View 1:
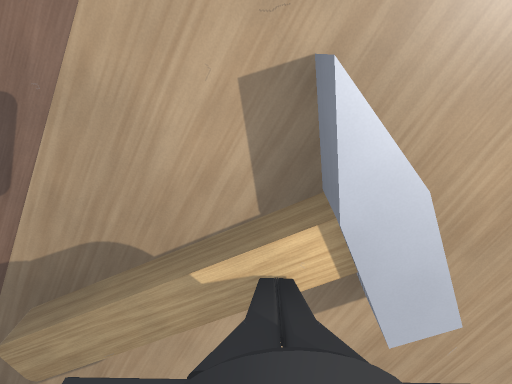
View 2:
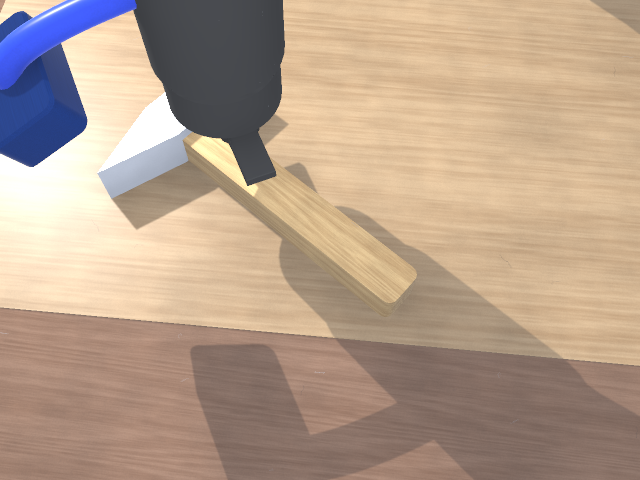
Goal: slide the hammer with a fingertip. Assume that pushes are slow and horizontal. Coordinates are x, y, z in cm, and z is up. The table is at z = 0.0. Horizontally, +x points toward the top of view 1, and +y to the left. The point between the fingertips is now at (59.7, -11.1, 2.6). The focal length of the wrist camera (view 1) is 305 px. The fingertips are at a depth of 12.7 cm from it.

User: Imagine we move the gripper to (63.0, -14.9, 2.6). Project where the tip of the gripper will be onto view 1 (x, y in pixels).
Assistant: (380, 212)

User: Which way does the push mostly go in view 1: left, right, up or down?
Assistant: right

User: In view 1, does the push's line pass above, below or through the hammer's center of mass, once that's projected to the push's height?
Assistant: Above it

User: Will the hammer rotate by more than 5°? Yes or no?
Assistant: Yes
